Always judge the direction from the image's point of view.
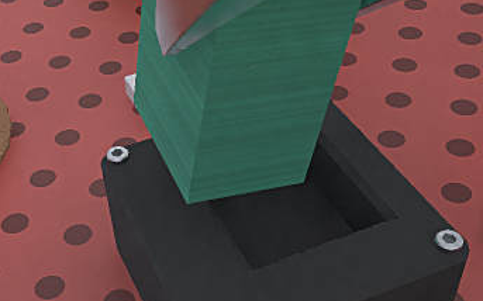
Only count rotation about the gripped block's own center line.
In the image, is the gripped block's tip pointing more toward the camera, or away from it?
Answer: away
